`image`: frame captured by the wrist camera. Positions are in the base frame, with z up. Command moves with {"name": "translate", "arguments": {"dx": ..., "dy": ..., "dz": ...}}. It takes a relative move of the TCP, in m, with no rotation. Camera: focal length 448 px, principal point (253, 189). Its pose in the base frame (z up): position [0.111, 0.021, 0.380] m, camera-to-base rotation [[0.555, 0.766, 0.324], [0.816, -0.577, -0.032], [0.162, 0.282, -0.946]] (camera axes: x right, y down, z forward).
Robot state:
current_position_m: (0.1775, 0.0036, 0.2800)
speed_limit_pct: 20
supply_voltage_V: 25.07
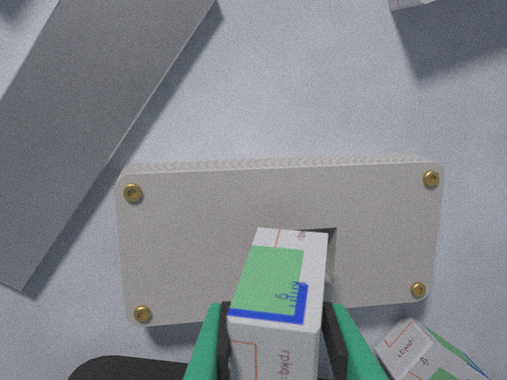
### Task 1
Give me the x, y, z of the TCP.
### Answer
(0.1775, 0.0036, 0.2800)
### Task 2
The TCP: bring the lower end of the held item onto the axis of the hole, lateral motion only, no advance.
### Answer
{"name": "translate", "arguments": {"dx": 0.0101, "dy": 0.0027, "dz": 0.0000}}
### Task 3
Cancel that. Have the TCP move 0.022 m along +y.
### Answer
{"name": "translate", "arguments": {"dx": 0.0000, "dy": 0.0220, "dz": 0.0000}}
